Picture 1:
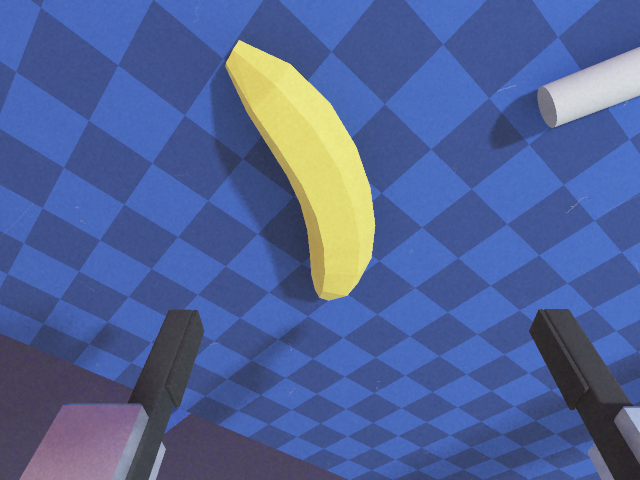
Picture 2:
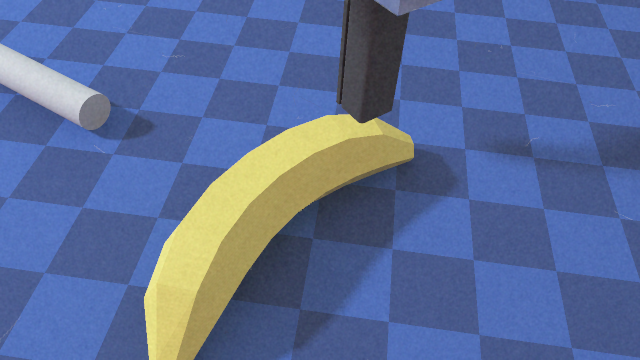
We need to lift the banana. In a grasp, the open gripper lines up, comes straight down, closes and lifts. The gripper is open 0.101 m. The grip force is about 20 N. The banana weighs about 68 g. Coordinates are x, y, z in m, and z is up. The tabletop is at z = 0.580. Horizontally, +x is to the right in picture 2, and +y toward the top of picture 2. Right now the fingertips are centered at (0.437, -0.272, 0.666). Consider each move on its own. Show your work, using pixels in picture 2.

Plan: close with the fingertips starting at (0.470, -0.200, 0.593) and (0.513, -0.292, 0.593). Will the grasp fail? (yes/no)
Open fingertips: (338, 70) and (458, 221)
Their height above the table: 0.013 m
Way in: clear.
The fingers overlap it by 0.008 m from their tips.
They meet a corner or a slope.
That's too steep for friction to hold.
Answer: yes

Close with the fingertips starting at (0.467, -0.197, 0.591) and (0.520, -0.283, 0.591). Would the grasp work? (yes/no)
Open fingertips: (329, 69) and (472, 206)
Their height above the table: 0.011 m
Way in: clear.
The fingers overlap it by 0.006 m from their tips.
They meet a corner or a slope.
That's too steep for friction to hold.
Answer: no
